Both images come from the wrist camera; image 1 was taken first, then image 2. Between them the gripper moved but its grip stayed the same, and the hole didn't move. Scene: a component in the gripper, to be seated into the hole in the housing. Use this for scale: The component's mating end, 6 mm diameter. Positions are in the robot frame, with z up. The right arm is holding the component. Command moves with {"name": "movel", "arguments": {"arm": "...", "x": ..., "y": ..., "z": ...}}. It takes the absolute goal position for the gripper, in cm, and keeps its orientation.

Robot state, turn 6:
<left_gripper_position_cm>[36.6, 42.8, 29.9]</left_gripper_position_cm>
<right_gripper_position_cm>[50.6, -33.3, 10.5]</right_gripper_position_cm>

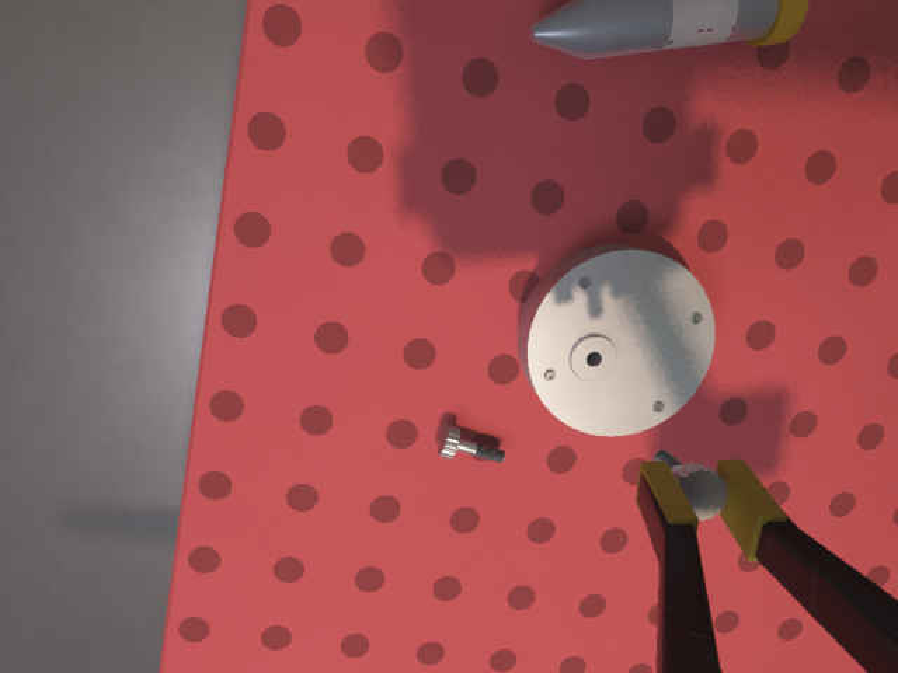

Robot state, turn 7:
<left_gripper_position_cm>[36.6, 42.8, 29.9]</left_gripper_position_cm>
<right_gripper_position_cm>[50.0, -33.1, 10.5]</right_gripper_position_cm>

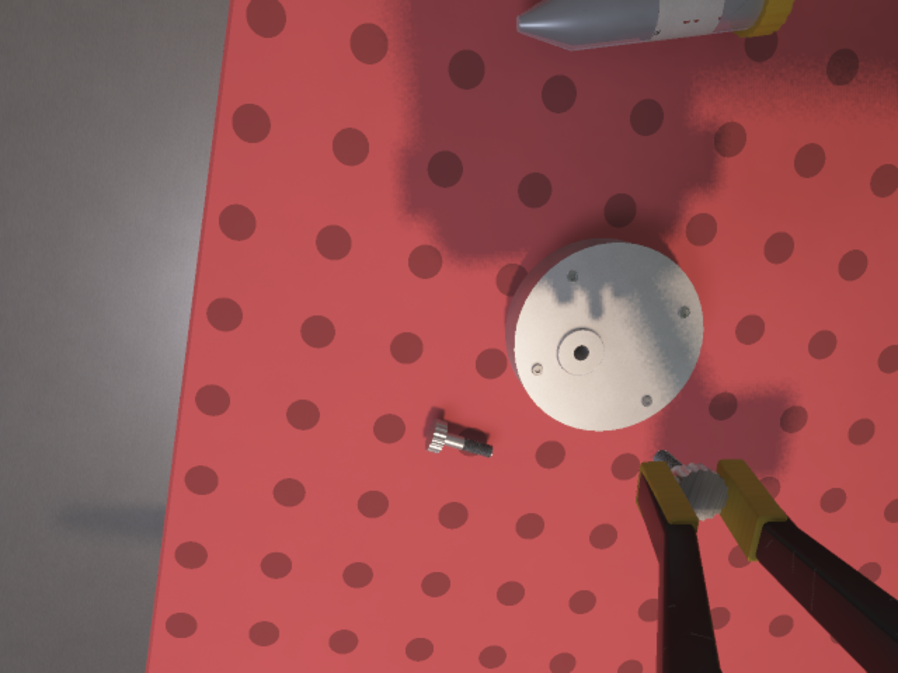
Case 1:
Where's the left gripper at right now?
[36.6, 42.8, 29.9]
